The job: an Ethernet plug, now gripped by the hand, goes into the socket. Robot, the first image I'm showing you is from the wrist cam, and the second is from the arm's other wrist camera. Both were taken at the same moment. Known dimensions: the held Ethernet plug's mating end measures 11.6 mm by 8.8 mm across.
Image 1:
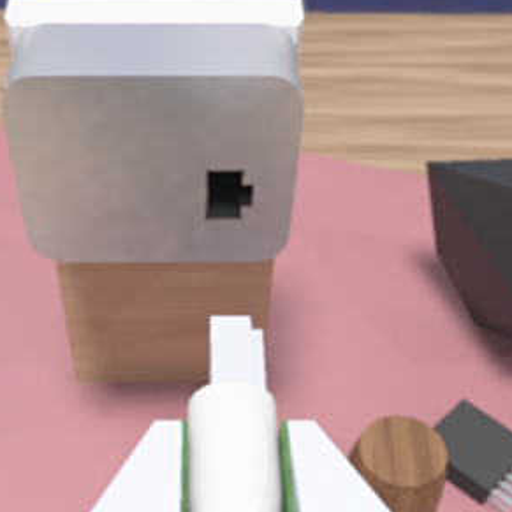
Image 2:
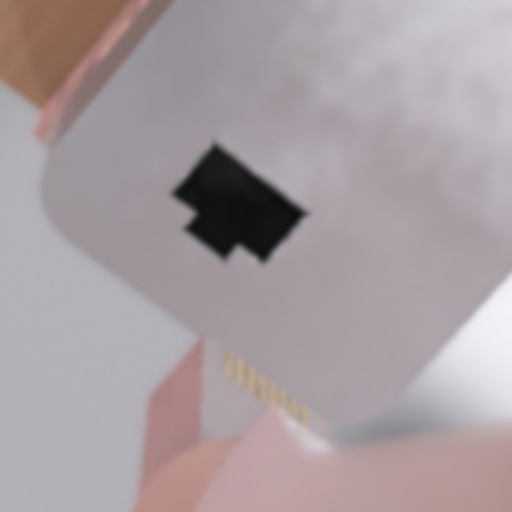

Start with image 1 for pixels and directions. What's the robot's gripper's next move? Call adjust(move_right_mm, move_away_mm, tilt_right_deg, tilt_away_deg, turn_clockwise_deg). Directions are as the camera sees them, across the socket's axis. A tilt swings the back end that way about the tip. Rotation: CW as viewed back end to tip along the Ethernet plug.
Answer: adjust(0.0, -0.2, 0, 0, 0)
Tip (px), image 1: (229, 338)
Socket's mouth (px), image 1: (224, 195)
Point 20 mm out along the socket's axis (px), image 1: (226, 263)
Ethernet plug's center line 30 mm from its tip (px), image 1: (234, 483)
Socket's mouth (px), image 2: (239, 203)
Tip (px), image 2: (238, 407)
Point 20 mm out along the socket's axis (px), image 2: (239, 293)
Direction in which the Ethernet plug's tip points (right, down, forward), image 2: [0.00, -0.23, 0.97]
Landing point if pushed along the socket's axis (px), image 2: (238, 202)
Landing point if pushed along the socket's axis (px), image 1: (224, 196)
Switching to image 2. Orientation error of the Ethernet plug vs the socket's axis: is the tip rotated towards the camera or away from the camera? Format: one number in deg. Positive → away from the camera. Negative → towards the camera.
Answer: 0
